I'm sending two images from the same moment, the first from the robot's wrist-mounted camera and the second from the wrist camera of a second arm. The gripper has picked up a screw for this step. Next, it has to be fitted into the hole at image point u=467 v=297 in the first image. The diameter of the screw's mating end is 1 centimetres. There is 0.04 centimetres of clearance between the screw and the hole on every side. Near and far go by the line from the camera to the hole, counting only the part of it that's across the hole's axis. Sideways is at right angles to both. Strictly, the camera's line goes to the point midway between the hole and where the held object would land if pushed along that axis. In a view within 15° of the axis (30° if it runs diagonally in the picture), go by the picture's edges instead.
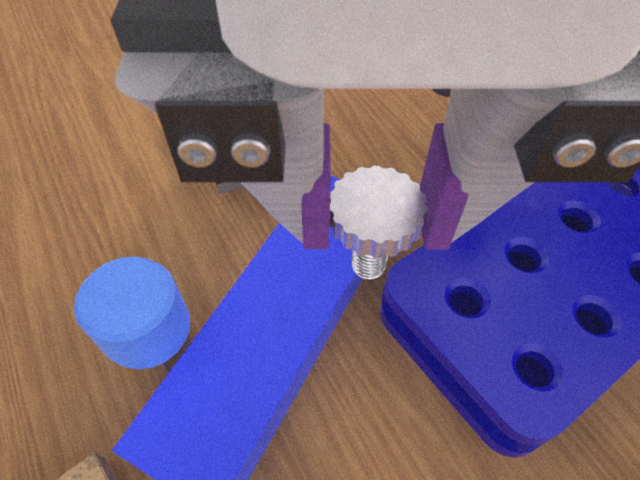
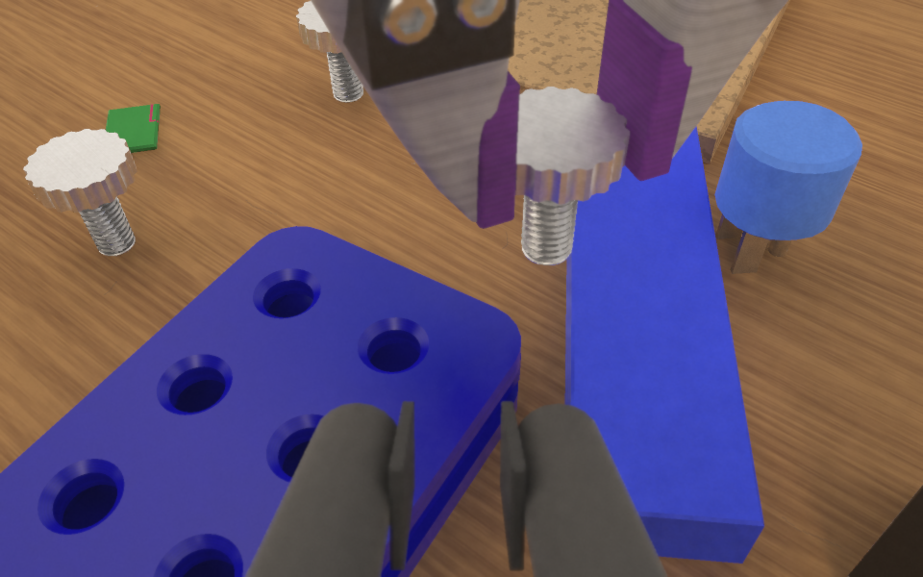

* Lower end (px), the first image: (368, 265)
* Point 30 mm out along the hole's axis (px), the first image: (495, 242)
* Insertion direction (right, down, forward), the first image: [0.00, 0.58, 0.82]
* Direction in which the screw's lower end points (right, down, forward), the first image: [0.00, 0.58, 0.82]
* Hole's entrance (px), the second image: (393, 344)
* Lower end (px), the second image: (546, 248)
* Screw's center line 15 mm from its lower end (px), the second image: (551, 189)
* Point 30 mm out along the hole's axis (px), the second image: (379, 236)
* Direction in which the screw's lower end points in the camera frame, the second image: [0.01, 0.67, 0.74]
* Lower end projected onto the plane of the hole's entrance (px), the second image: (541, 303)
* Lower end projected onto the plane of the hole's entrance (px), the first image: (364, 292)

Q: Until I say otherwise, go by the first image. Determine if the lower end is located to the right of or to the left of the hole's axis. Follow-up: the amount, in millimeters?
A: 30.6 mm left

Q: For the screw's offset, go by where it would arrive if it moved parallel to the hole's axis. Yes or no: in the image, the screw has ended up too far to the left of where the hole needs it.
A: Yes

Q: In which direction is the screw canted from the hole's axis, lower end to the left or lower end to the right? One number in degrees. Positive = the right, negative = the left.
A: 0

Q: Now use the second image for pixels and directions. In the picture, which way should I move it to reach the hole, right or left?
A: left

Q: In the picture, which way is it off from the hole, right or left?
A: right
